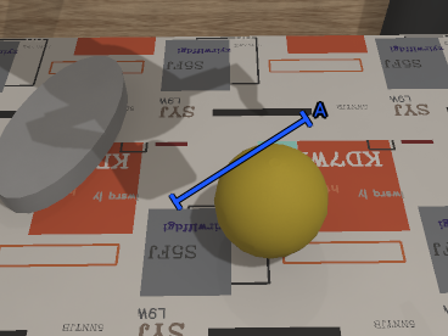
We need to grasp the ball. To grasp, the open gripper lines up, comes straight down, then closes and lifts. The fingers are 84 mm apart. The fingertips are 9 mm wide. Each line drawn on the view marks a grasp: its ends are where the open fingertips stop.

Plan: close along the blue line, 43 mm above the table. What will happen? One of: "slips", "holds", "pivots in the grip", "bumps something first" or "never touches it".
slips
